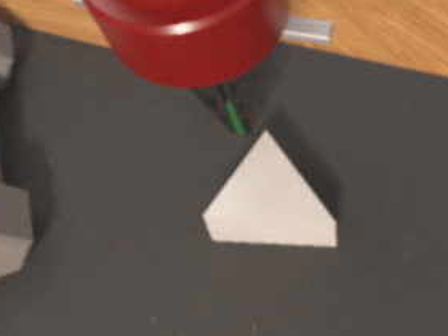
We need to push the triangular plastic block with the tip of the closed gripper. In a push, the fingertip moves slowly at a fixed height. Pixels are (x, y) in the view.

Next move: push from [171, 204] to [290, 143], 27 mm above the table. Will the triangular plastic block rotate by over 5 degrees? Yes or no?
Yes
